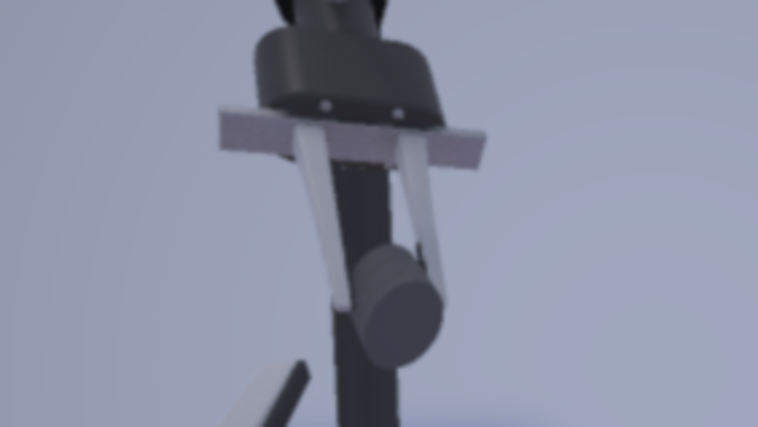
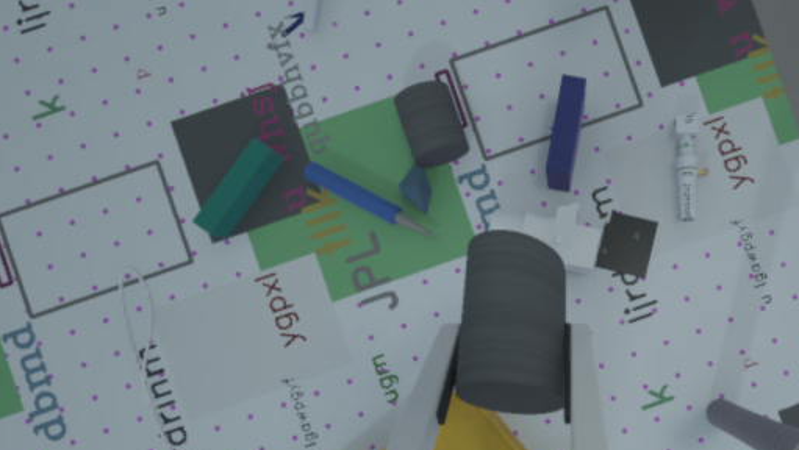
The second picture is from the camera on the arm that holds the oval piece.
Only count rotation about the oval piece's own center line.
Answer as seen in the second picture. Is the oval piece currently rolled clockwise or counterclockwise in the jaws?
counterclockwise
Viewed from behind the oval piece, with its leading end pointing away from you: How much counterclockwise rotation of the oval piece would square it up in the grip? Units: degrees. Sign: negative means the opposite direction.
-24
